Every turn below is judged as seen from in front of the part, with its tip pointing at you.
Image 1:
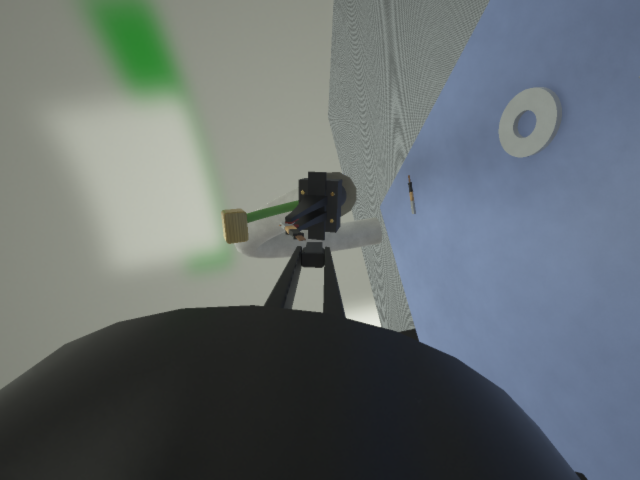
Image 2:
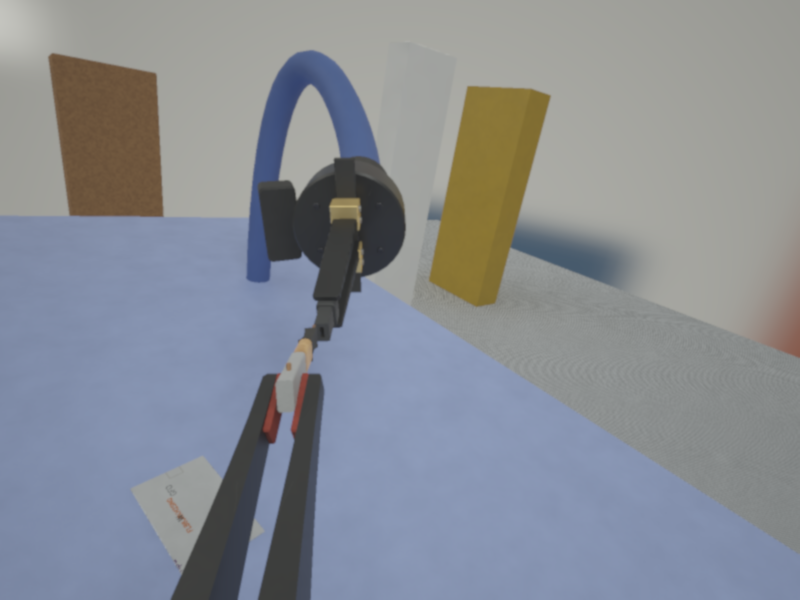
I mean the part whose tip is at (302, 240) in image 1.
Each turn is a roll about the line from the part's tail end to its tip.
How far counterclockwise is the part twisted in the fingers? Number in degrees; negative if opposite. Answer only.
-1
